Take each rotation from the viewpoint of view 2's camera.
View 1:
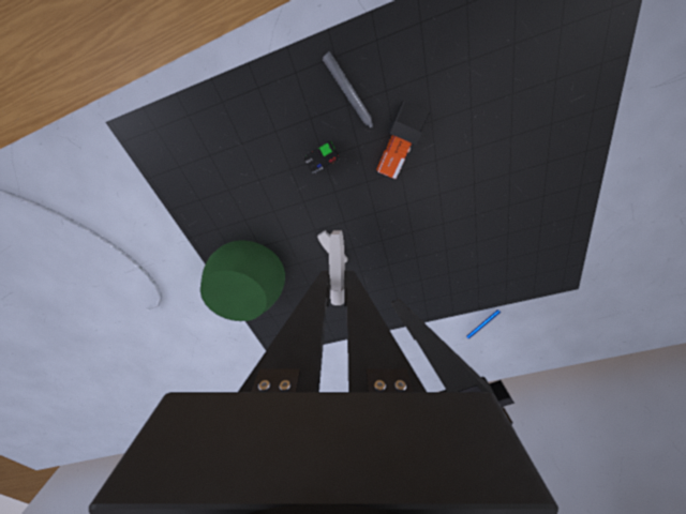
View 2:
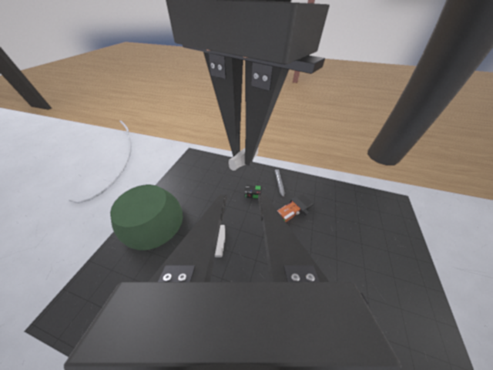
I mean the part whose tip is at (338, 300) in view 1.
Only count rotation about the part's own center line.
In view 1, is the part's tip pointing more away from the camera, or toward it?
Away

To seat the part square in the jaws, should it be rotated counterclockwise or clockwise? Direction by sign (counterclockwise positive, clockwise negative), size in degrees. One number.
-9.0
